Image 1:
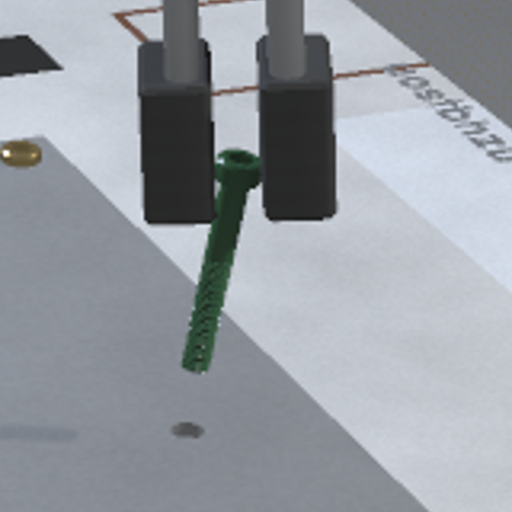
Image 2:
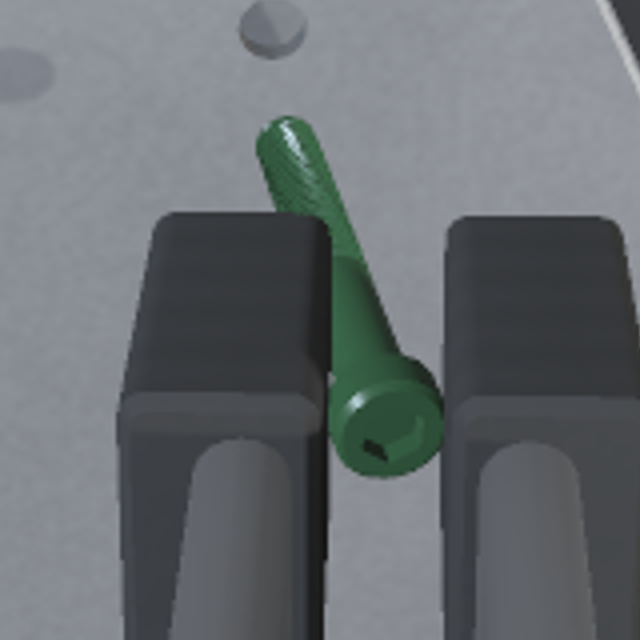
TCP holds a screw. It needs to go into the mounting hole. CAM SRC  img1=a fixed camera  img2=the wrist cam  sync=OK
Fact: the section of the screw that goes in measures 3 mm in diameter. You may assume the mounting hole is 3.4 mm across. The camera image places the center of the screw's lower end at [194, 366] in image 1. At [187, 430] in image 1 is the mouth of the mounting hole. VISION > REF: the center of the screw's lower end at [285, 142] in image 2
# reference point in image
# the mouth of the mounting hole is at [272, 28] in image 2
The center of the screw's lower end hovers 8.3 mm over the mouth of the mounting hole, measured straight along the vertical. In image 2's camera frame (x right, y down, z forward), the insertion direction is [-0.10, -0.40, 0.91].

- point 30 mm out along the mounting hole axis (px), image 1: [207, 158]
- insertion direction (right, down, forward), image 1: [-0.06, 0.91, 0.40]
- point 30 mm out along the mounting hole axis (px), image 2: [311, 354]
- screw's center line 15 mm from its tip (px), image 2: [349, 317]
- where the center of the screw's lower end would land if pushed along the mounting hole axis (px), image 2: [276, 65]
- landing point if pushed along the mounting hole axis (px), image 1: [189, 440]
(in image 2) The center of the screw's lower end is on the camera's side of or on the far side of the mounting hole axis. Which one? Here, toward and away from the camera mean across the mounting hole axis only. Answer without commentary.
far side
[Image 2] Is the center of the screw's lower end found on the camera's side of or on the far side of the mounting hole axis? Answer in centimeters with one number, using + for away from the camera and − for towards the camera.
0.21
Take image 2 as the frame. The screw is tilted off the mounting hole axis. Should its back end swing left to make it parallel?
yes
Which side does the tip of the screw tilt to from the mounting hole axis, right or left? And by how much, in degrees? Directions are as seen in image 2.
6.9 degrees left
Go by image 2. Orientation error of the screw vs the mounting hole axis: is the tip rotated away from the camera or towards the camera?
towards
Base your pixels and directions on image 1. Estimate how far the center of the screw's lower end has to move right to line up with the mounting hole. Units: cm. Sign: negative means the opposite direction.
-0.03
